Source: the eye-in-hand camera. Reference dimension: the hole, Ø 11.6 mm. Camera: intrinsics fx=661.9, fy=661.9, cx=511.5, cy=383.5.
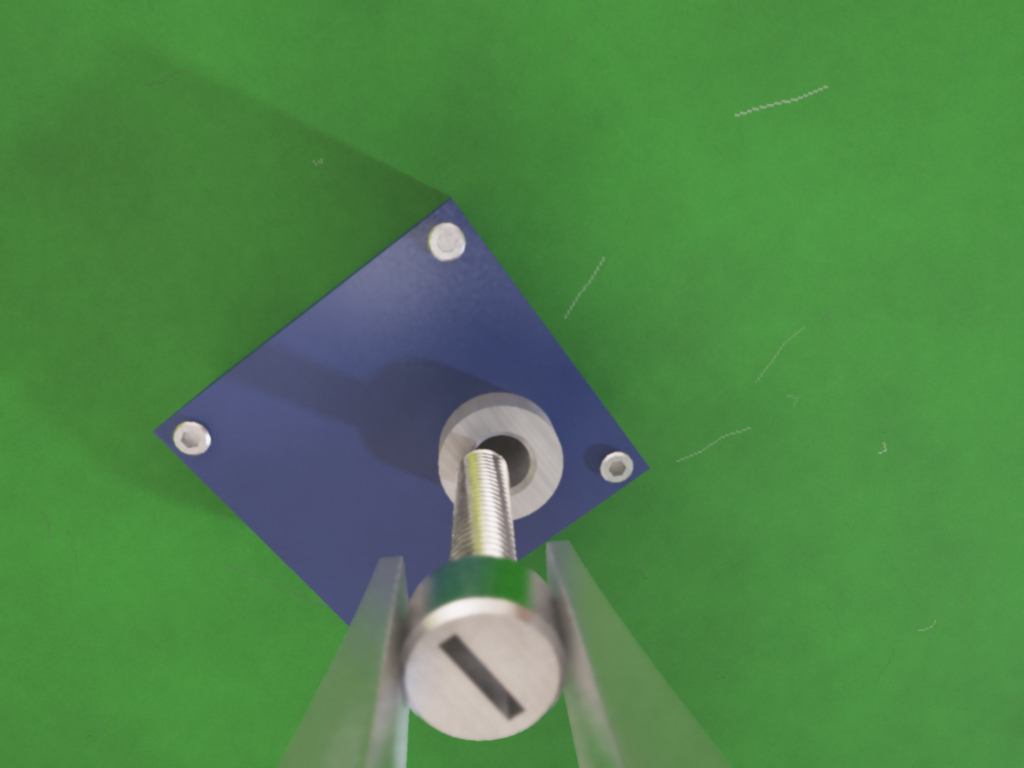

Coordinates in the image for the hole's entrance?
(501, 465)
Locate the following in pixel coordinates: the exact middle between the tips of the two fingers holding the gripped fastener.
(478, 589)
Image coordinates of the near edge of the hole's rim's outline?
(497, 437)
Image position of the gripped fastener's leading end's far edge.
(486, 494)
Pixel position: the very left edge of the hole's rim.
(471, 470)
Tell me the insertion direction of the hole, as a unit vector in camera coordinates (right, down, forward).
[-0.09, -0.28, 0.95]
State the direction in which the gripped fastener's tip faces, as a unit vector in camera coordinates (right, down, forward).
[-0.04, -0.29, 0.96]
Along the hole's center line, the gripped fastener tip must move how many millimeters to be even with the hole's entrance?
1.7 mm
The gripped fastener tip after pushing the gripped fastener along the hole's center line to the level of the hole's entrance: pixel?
(482, 468)
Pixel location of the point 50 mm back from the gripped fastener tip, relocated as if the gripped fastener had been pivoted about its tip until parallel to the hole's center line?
(504, 645)
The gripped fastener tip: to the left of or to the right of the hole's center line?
Left
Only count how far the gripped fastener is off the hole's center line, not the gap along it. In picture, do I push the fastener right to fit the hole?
Yes
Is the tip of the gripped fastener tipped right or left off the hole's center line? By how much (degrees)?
Right, 3°
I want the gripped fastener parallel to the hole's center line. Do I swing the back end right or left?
Right
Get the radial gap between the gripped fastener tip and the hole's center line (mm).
3.8 mm
